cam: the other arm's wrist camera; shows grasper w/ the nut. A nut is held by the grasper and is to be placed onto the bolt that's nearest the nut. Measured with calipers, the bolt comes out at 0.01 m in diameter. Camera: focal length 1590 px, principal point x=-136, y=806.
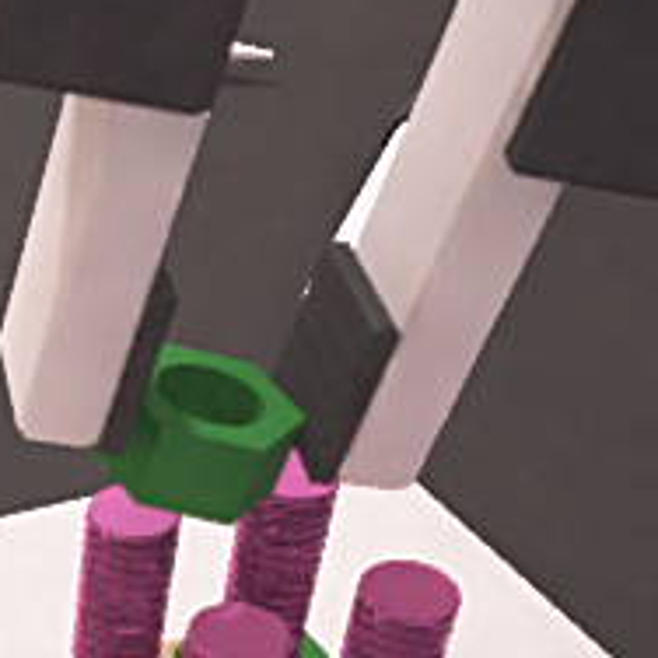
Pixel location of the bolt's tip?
x=134, y=510
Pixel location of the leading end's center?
x=180, y=471
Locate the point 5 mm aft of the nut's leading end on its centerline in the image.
x=197, y=427
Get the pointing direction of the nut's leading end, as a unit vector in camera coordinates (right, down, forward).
[-0.19, 0.70, 0.69]
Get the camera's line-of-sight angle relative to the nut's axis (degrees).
60.8
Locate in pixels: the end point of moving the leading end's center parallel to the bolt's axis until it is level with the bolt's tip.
x=170, y=541
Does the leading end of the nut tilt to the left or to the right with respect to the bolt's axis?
Left
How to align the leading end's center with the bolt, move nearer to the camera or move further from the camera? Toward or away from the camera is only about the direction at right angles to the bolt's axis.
Further
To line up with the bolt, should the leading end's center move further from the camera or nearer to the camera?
Further
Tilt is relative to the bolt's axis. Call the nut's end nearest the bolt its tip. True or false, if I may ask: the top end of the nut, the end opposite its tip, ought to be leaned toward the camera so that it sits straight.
True
